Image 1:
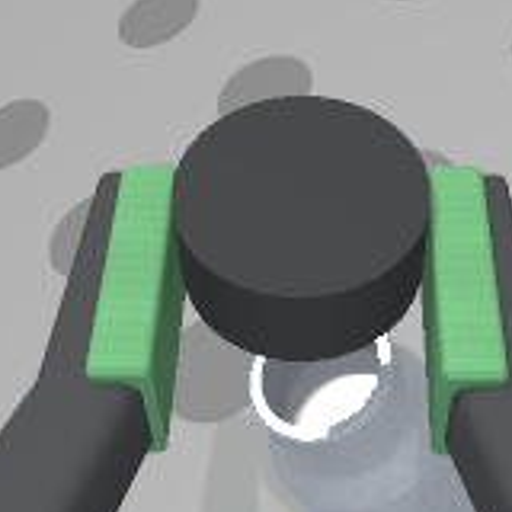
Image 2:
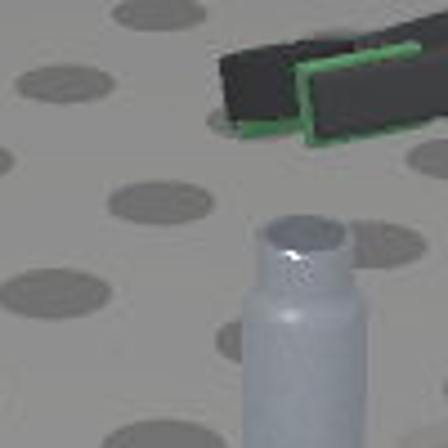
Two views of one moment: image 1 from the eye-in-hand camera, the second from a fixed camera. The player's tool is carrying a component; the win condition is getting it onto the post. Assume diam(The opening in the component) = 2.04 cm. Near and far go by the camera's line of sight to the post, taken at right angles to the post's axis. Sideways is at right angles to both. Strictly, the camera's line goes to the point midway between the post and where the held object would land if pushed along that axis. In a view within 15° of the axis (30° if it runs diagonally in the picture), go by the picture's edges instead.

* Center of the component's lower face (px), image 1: [302, 256]
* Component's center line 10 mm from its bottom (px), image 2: [286, 56]
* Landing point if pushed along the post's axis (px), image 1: [366, 362]
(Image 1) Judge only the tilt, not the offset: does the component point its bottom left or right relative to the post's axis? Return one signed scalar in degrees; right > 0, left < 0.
-17
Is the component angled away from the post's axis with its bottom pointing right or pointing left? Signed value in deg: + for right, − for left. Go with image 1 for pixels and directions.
-17
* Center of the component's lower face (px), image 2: [294, 109]
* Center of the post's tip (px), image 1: [319, 368]
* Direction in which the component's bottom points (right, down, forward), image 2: [0.14, 0.96, 0.24]
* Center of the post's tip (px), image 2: [305, 234]
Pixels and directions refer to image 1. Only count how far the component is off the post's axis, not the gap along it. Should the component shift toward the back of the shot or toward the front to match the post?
Toward the back
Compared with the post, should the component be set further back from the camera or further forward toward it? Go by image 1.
Further back
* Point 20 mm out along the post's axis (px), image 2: [306, 135]
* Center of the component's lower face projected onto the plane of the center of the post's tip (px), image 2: [293, 221]
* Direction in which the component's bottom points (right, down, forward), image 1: [0.00, 0.70, 0.71]
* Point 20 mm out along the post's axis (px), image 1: [260, 279]
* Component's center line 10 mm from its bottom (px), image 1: [301, 196]
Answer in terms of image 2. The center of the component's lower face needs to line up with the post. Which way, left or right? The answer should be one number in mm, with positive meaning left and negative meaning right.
-2.4
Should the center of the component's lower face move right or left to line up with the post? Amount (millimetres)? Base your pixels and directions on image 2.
Right, 2.4 mm
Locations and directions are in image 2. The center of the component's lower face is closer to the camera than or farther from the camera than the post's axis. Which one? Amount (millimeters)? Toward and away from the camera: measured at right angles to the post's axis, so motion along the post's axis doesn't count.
Farther, 5.4 mm
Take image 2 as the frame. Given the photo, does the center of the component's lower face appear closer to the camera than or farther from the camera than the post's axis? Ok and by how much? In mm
Farther, 5.4 mm
